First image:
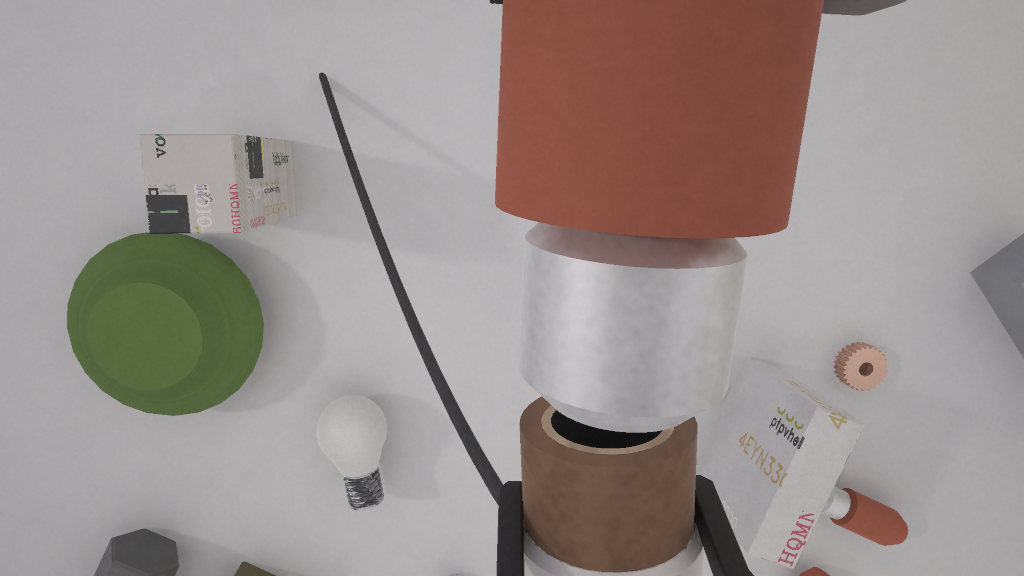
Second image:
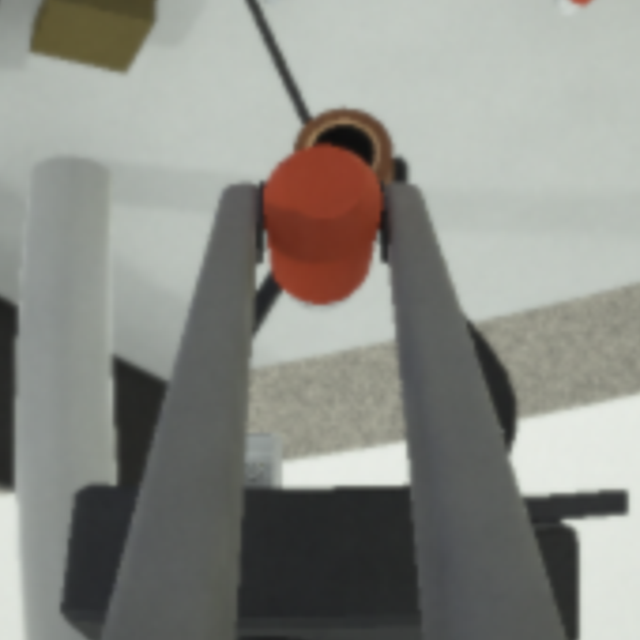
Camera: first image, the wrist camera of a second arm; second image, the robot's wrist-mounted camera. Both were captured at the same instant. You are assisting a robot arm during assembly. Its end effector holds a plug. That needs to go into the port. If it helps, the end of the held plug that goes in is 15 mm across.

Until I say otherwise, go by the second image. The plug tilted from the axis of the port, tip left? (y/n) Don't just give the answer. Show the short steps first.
Tip at (319, 279)
30 mm back along its center line: (321, 224)
If it were straight, that would be at (306, 225)
The difference has a component of 15.3 px right
At about 5.81 px/mm, that's 15.3 / 5.81 = 2.6 mm
Its tail end leans asin(2.6 / 30) = 5° that way, so its tip points left
=> yes
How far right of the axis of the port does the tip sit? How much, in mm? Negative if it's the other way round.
-9.6
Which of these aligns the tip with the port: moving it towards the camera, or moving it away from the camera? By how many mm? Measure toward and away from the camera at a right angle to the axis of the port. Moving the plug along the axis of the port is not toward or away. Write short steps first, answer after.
The second image: tip at (319, 279), port at (343, 152)
The first image: tip at (618, 398), port at (607, 420)
Let g be the gap along the axis, d the offset away from the second image's camera, and s the offset to the right in the second image
s ≈ -9.6 mm
In the second image it looks -24.6 mm out along the axis: 0.43 g + 0.9 d + 0.04 s = -24.6
In the first image it looks 1.6 mm out along the axis: 0.89 g + 0.44 d + 0.12 s = 1.6
Solving: g = 21.5 mm, d = -37.2 mm
=> away, 37.2 mm
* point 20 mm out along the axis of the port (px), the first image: (606, 280)
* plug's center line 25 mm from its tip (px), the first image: (653, 37)
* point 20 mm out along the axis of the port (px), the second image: (337, 113)
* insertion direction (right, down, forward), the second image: [0.09, 0.43, 0.90]
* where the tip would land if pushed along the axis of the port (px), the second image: (327, 308)
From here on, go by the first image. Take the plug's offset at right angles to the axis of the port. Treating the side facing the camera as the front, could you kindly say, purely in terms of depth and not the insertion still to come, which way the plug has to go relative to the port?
Toward the back
